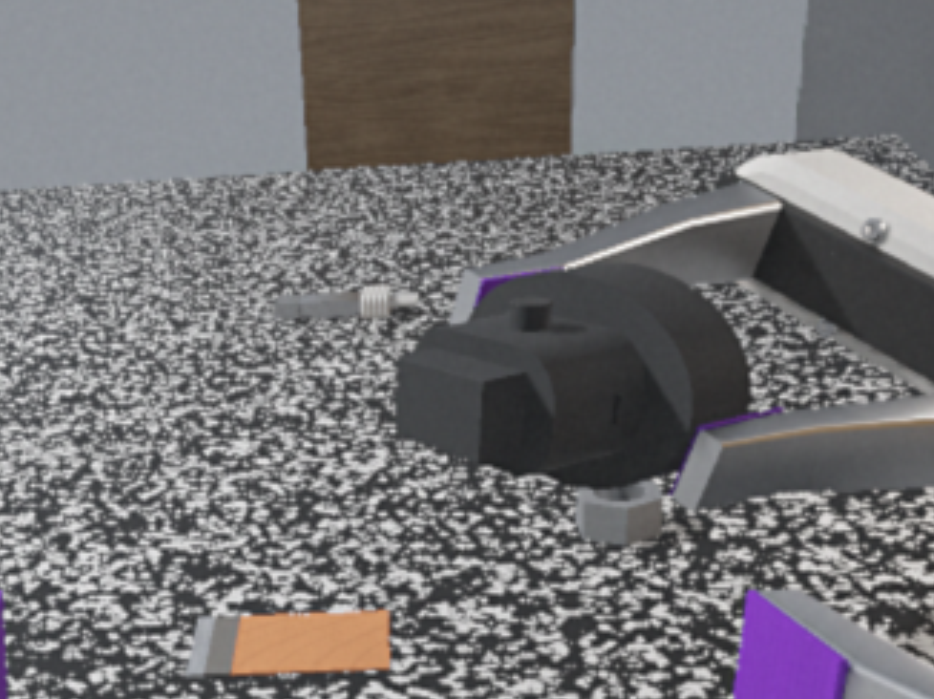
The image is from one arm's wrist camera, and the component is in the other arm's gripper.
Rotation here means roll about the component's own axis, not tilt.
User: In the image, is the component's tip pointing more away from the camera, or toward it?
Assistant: toward
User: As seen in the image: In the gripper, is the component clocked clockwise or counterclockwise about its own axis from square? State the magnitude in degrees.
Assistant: counterclockwise, 18°
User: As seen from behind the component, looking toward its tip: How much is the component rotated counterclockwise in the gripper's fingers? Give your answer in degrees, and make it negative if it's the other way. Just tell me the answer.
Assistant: -18
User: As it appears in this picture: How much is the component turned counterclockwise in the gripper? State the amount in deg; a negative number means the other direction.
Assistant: +18
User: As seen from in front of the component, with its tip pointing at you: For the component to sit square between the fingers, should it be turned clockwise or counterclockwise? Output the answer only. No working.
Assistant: clockwise
